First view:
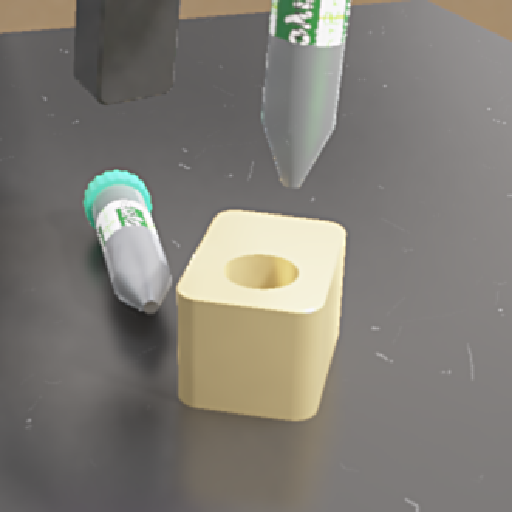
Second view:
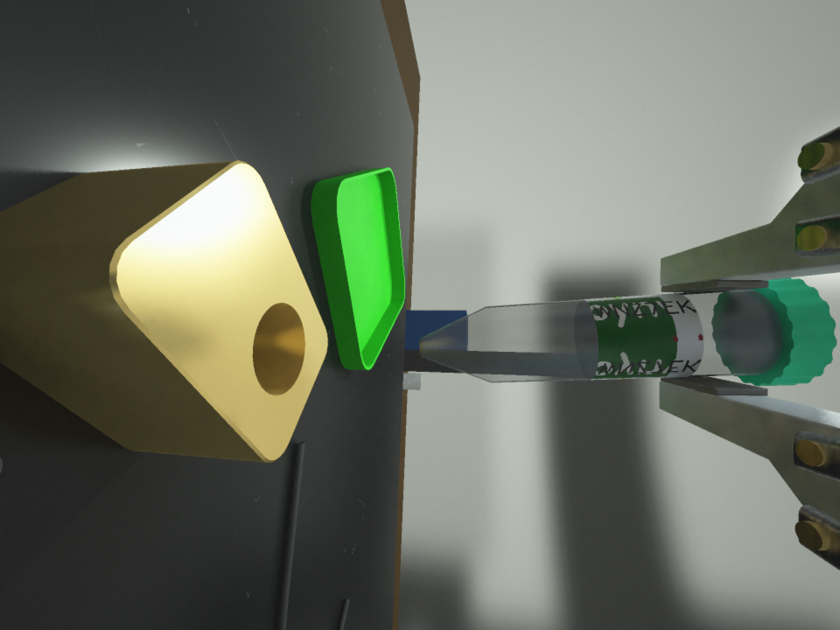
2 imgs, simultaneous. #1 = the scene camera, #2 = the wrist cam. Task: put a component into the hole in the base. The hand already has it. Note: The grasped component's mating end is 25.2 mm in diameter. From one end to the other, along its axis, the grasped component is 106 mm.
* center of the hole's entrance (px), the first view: x=261, y=271
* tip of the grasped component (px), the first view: x=291, y=184
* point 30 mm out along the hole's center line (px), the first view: x=263, y=199
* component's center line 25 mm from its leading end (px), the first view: x=298, y=116
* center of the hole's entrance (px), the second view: x=282, y=348
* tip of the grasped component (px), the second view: x=421, y=347
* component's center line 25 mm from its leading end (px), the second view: x=495, y=343
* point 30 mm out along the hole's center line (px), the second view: x=373, y=350
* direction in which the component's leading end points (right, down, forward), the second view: [-0.98, 0.06, 0.17]
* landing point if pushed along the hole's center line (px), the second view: x=307, y=344
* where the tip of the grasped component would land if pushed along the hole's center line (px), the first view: x=286, y=288

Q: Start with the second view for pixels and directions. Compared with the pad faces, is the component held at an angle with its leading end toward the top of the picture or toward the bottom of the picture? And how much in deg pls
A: 4 degrees down

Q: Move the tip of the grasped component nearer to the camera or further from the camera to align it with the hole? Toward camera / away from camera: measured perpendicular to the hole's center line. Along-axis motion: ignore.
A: nearer

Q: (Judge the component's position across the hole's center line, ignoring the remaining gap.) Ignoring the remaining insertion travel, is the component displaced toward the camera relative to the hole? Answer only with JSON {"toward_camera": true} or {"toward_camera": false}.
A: {"toward_camera": false}

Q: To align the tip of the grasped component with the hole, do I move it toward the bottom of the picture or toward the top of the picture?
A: down

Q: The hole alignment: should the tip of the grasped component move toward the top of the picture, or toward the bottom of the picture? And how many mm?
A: 1.4 mm down

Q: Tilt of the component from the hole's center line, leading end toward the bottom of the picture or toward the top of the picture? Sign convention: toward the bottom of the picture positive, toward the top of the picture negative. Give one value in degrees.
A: +4
